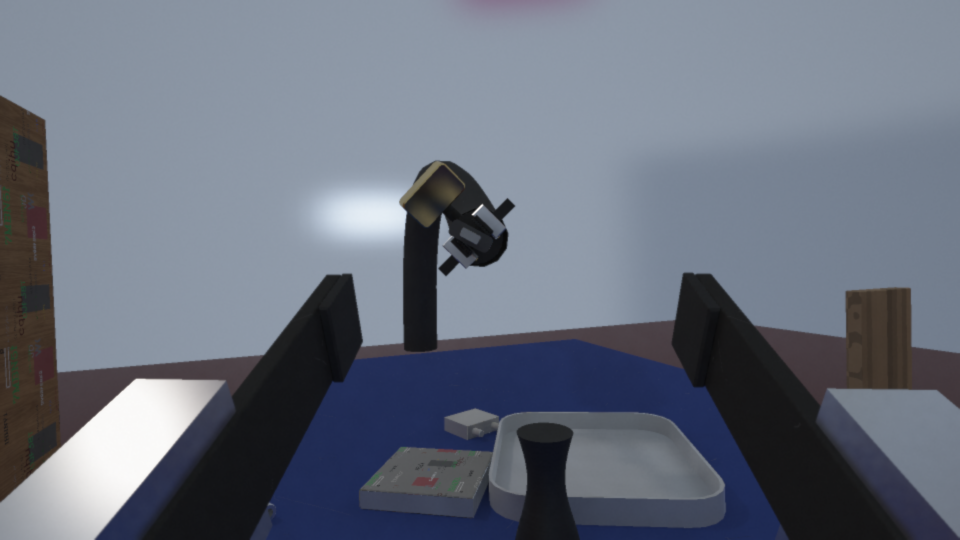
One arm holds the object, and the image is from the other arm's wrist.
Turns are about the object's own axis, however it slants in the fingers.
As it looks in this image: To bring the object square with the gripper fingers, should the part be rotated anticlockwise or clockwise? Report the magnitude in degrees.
17° clockwise
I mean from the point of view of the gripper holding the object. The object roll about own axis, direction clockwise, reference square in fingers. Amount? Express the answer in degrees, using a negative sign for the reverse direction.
17
